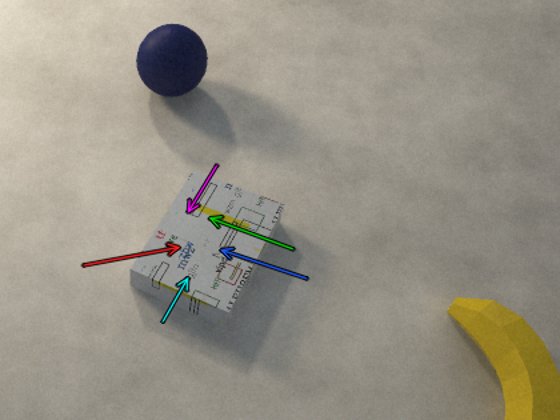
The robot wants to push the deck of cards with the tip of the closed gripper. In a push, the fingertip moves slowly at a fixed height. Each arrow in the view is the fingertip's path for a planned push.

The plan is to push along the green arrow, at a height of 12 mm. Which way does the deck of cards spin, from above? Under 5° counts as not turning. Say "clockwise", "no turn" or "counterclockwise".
counterclockwise
